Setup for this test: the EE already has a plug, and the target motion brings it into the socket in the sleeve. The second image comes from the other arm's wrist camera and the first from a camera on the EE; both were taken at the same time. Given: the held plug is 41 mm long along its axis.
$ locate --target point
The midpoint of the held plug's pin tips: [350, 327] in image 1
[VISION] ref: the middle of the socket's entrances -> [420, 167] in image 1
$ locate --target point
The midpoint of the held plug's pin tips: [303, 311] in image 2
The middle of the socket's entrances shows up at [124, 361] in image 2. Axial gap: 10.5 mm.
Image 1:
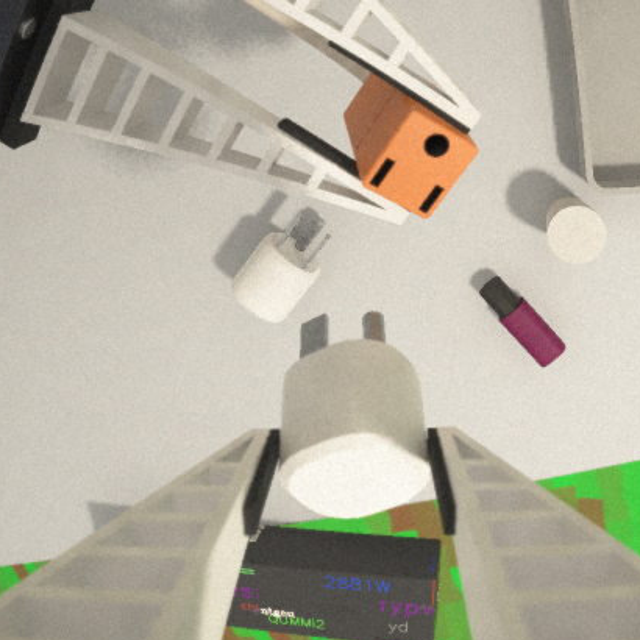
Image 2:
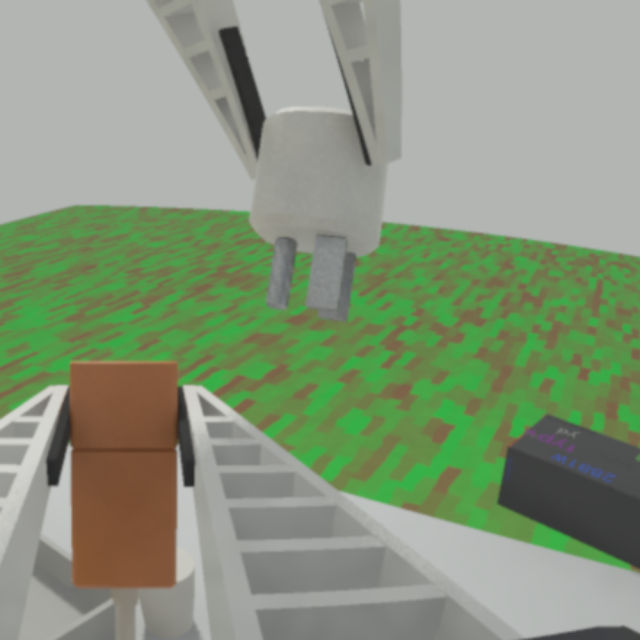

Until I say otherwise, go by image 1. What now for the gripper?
Tilt the plug's rear end 7 deg to the right and 7 deg nearer to the camera, pivoting on its tip. Roll it 26 deg anticlockwise, as seen from its rear end. Shift the plug 24 mm to the right and 28 mm nearer to the camera. Then guide it straight in.
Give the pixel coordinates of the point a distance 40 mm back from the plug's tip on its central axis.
[354, 480]
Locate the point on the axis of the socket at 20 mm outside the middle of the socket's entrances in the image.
[440, 210]
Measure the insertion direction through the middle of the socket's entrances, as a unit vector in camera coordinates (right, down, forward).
[-0.13, -0.69, 0.71]
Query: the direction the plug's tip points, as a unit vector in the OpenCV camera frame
[-0.04, -0.80, 0.61]
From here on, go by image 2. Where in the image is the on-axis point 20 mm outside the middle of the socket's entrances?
[124, 261]
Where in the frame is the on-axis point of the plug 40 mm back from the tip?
[327, 133]
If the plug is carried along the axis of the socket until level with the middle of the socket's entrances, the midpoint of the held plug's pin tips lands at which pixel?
[303, 362]
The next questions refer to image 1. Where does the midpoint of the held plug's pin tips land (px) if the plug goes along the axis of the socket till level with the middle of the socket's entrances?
[345, 300]
